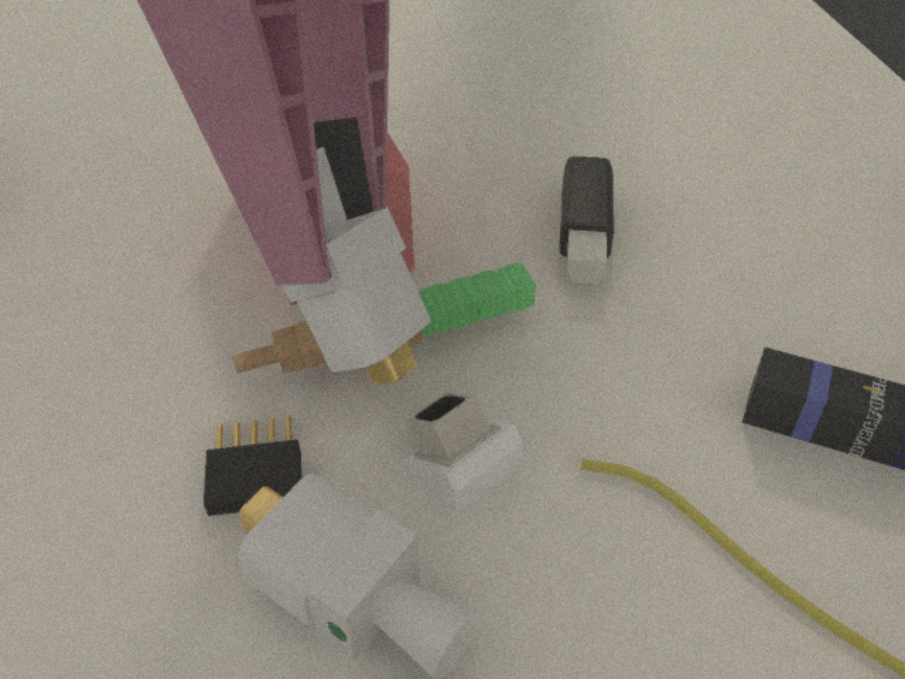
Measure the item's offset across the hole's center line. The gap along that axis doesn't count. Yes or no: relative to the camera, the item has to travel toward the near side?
Yes

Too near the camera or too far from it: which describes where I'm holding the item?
Too far from it.

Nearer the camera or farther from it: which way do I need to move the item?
Nearer the camera.

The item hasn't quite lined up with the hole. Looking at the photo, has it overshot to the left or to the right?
It has overshot to the left.

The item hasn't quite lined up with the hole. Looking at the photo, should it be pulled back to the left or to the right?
It should be pulled back to the right.
